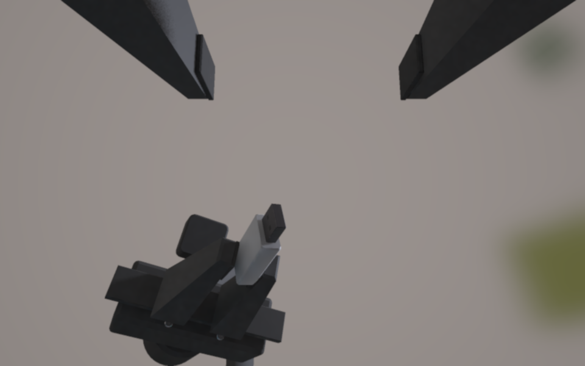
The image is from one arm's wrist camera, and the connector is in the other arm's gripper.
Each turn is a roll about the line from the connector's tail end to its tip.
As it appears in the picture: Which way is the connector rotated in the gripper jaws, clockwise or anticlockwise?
anticlockwise

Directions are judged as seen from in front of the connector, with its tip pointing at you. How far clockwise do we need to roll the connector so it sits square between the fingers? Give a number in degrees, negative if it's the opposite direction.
16.5
